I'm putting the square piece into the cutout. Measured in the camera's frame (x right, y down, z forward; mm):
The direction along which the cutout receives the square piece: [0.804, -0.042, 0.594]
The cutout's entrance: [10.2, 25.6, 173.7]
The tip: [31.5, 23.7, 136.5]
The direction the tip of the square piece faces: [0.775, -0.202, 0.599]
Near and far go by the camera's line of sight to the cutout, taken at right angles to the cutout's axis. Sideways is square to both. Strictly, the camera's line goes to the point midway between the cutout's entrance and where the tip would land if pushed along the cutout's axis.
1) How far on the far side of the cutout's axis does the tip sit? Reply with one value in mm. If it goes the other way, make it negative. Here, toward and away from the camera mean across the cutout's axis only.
-41.7
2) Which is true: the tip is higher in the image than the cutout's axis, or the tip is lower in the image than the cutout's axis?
Lower
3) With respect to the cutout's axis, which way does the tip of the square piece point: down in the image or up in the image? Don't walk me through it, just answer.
Up
